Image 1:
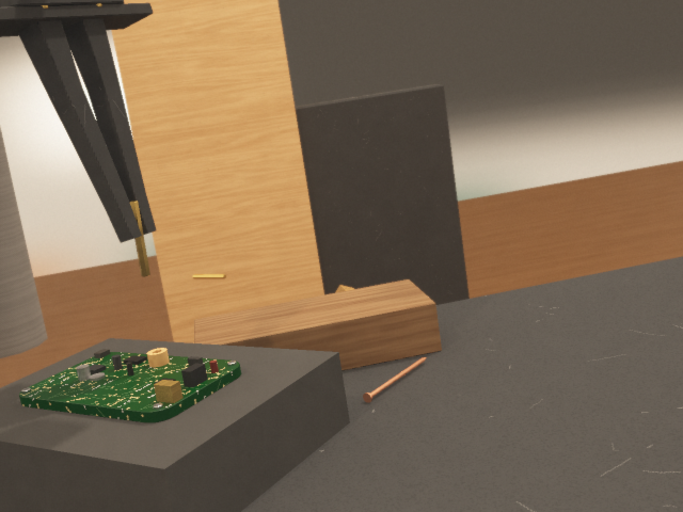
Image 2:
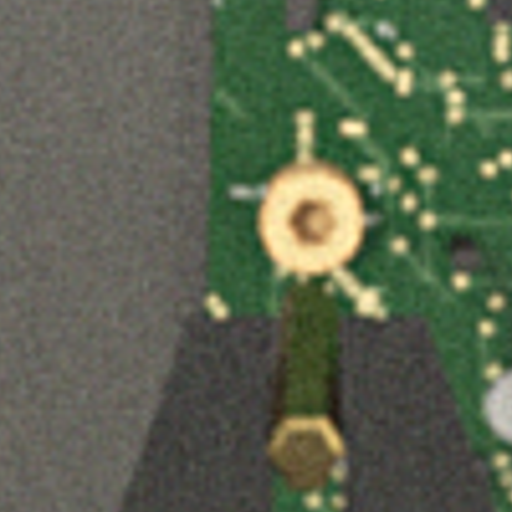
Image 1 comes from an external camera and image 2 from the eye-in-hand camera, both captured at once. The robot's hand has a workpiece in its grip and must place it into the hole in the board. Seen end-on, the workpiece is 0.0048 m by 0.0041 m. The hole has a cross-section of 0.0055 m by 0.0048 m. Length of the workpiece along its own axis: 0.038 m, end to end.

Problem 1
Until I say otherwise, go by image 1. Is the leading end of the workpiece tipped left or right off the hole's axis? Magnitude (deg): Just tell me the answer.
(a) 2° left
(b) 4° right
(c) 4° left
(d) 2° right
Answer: a
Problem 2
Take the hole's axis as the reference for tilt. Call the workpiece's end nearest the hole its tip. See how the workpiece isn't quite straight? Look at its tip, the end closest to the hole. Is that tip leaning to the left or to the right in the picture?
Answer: Left
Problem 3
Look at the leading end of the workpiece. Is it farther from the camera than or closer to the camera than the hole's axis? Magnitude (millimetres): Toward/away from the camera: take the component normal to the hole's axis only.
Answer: closer, 2 mm
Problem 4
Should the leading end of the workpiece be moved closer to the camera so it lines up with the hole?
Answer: no
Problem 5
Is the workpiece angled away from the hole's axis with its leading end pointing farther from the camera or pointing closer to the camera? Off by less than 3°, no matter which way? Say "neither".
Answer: neither
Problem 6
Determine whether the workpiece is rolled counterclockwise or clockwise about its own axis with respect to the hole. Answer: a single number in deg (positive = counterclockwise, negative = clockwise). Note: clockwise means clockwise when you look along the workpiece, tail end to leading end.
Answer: 1
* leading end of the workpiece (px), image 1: (145, 275)
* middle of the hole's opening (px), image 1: (156, 351)
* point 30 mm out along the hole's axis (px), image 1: (145, 295)
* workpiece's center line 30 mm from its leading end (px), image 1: (135, 217)
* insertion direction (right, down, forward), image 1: [0.15, 0.97, 0.21]
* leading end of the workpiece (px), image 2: (310, 302)
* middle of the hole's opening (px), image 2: (311, 222)
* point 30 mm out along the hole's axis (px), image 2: (310, 303)
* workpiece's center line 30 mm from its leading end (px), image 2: (306, 415)
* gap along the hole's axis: 41 mm
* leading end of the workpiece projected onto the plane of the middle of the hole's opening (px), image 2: (311, 194)
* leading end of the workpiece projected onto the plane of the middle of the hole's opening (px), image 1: (161, 351)
